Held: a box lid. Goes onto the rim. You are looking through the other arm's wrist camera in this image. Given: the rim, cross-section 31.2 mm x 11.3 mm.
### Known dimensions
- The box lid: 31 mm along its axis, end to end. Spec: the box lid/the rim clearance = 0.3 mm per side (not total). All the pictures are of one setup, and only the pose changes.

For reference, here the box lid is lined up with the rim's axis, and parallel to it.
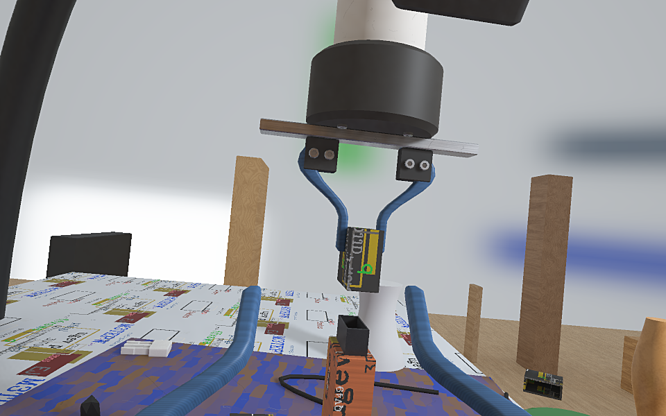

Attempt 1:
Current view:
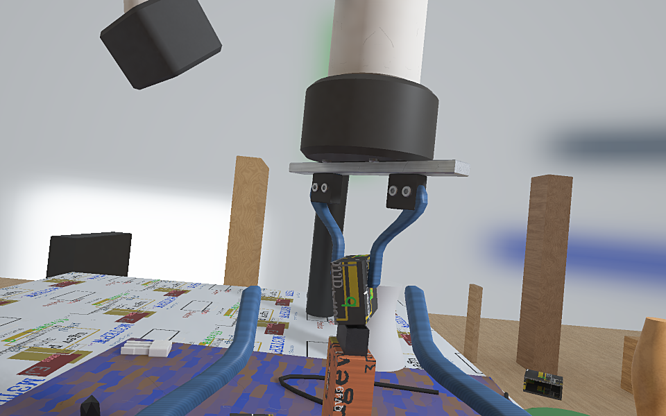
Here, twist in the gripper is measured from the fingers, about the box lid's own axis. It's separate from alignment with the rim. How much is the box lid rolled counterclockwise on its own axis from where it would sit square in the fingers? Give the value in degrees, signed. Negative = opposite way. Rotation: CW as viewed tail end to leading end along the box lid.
32

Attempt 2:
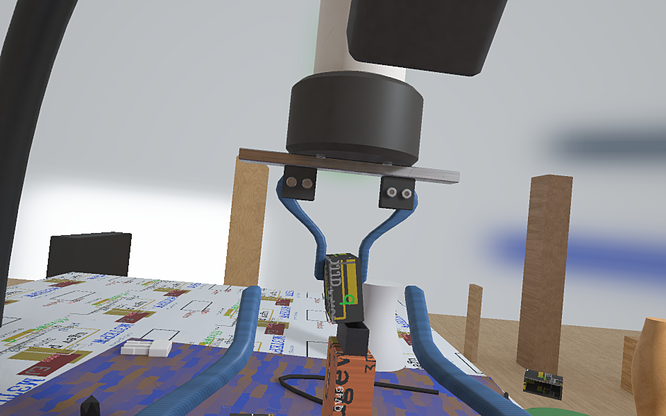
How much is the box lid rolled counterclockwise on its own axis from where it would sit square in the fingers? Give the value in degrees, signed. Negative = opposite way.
0

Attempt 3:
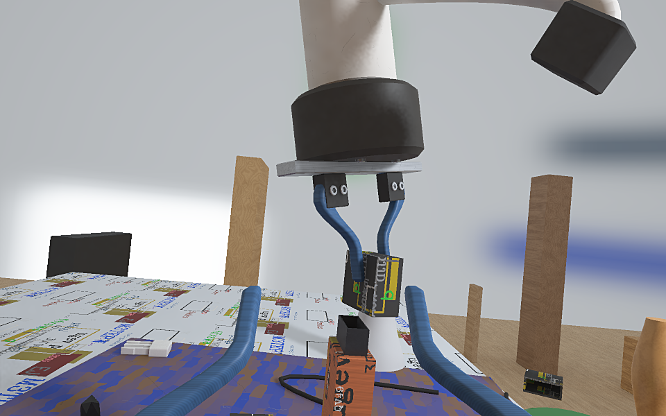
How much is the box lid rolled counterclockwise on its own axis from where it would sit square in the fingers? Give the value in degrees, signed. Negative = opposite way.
-27

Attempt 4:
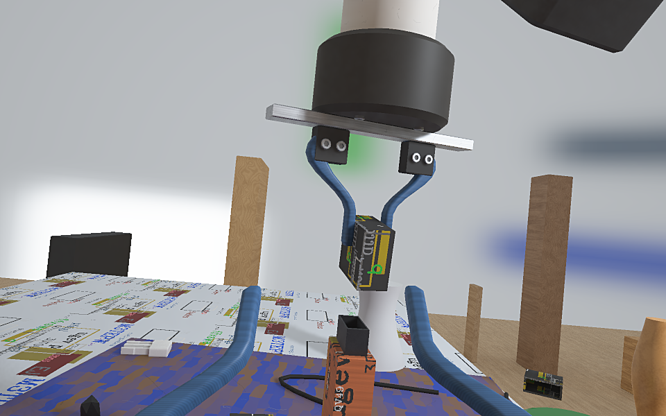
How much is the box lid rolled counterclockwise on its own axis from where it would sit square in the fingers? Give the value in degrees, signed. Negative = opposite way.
-9

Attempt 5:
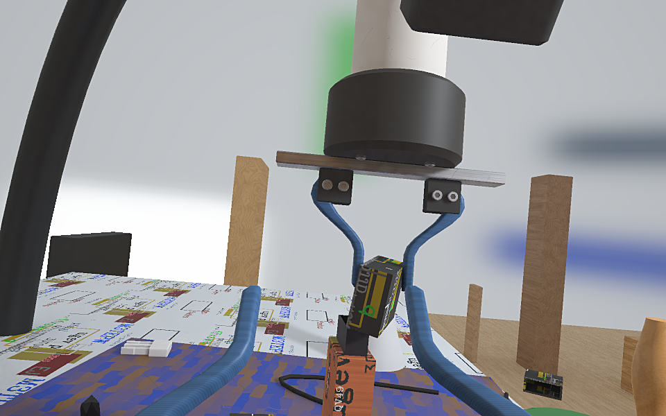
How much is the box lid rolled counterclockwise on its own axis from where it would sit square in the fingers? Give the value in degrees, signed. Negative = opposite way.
-23

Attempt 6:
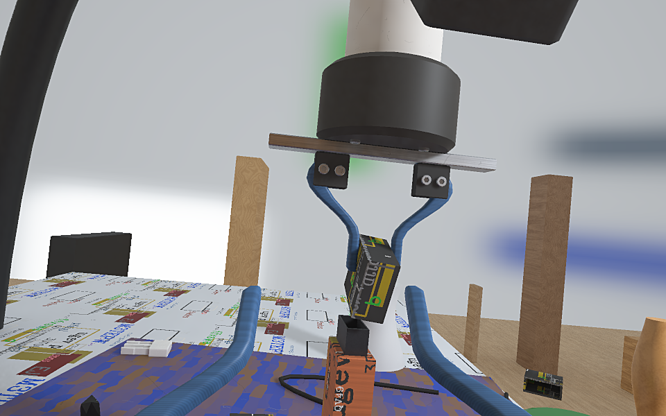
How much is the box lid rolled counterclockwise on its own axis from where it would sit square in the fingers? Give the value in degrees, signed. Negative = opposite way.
-1

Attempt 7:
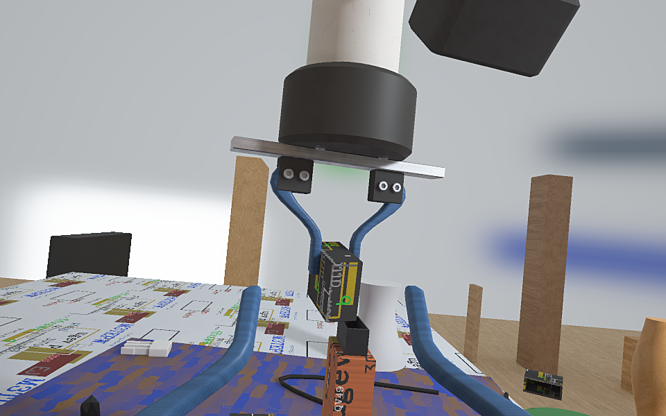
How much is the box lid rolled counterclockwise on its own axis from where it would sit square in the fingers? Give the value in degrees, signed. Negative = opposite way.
0
